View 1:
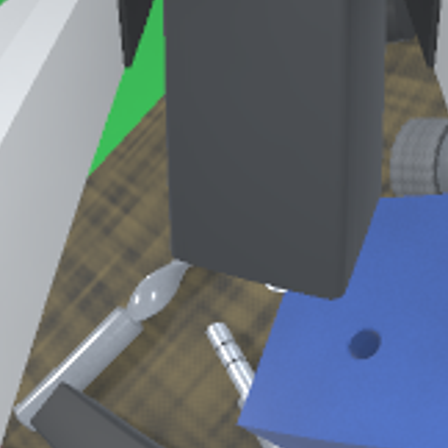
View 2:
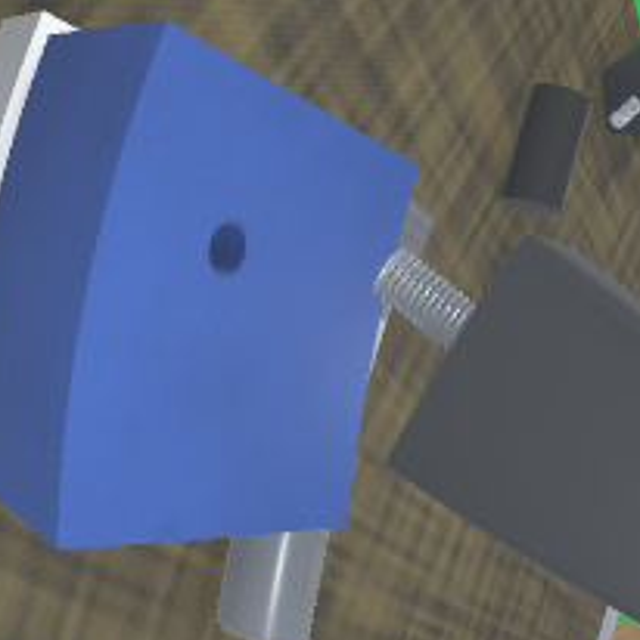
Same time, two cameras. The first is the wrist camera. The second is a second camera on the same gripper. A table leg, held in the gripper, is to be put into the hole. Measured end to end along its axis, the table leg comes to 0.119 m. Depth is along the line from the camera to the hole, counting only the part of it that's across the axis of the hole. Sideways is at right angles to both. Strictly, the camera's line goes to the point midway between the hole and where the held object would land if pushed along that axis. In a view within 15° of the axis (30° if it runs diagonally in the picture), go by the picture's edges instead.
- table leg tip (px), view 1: [281, 279]
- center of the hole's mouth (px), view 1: [363, 343]
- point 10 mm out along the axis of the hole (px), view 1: [340, 324]
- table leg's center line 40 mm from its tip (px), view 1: [281, 80]
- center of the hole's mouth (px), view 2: [229, 249]
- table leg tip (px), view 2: [390, 270]
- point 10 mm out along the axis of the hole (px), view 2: [277, 259]
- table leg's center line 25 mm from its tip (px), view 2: [574, 409]
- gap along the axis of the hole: 29 mm
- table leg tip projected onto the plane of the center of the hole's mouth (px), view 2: [229, 238]
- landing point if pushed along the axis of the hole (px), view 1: [357, 345]
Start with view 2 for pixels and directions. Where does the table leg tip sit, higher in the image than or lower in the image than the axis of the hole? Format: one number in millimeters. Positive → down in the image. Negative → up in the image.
-1
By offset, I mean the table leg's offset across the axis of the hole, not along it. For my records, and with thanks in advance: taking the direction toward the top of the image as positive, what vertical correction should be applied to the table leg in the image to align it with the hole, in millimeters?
-1 mm
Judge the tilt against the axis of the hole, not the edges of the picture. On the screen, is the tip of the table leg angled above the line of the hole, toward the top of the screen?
Yes
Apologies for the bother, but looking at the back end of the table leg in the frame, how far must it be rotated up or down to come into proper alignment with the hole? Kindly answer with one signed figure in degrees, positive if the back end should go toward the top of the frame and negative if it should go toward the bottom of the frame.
+24°
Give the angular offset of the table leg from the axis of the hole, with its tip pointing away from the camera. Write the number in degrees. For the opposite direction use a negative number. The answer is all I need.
-19
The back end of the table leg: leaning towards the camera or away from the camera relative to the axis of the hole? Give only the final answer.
away
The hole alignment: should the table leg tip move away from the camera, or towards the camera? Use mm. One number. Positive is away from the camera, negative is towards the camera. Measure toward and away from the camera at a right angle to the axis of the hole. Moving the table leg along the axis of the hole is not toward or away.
0
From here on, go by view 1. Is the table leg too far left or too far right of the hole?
left
